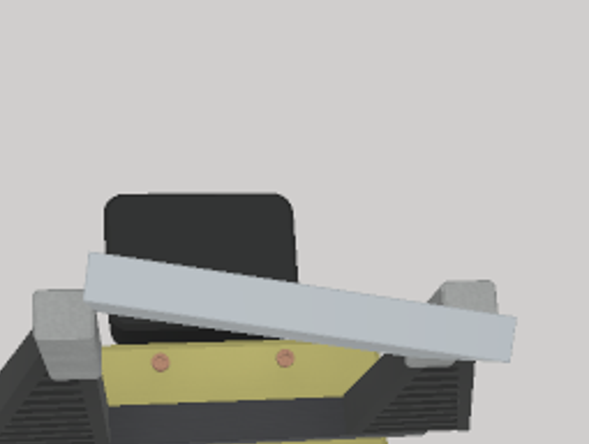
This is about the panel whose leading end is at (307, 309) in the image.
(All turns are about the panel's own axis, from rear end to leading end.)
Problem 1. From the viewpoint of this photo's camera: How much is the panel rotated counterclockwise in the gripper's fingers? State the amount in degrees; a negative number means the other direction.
-9.7
